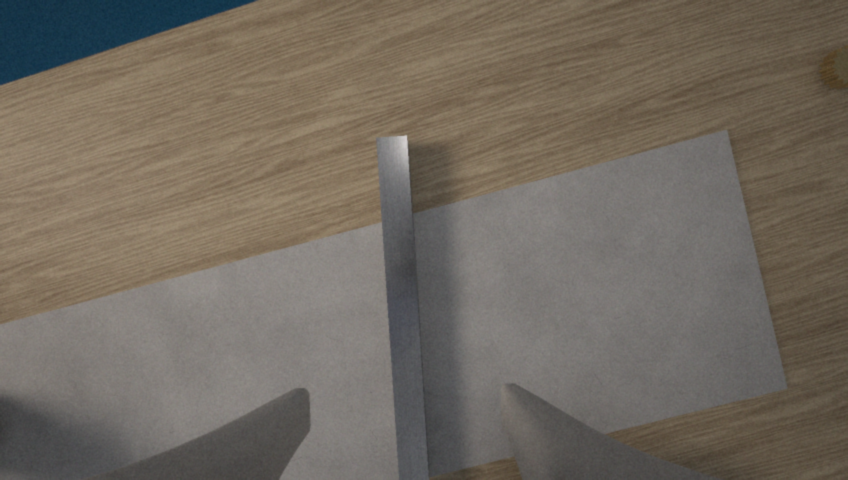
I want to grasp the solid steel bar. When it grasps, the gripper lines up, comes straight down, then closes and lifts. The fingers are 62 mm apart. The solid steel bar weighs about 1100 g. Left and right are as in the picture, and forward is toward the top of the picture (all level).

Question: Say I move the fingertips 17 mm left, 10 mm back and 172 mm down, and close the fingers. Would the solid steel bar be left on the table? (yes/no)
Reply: no
